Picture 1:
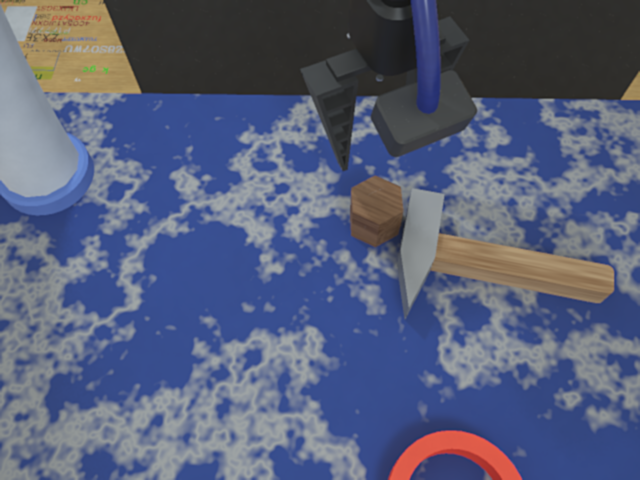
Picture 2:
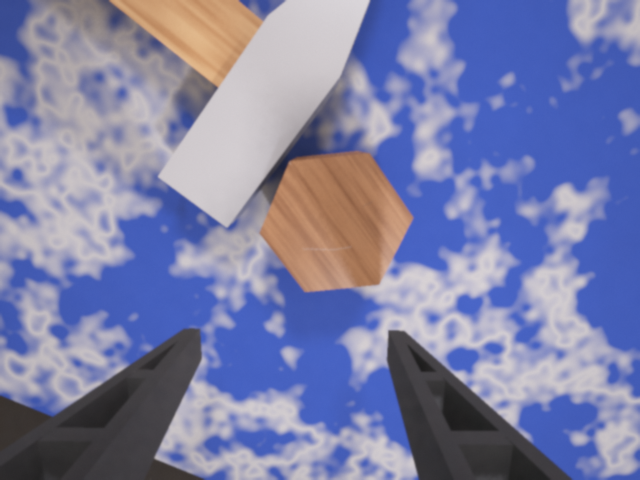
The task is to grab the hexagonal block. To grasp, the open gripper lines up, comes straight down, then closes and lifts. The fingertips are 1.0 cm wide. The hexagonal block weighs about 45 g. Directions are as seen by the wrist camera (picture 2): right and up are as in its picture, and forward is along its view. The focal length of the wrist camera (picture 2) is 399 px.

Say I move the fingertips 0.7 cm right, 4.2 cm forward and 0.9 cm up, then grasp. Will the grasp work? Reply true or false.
false

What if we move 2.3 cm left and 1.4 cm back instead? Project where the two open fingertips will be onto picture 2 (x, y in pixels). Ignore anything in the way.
(100, 356) and (310, 358)

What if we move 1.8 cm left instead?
(143, 343) and (329, 345)

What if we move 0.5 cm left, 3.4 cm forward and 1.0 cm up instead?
(213, 296) and (358, 297)

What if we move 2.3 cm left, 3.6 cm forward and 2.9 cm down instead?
(170, 392) and (313, 394)

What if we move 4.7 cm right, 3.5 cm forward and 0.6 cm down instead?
(346, 336) and (490, 338)

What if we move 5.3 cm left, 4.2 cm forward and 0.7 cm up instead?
(104, 300) and (242, 302)
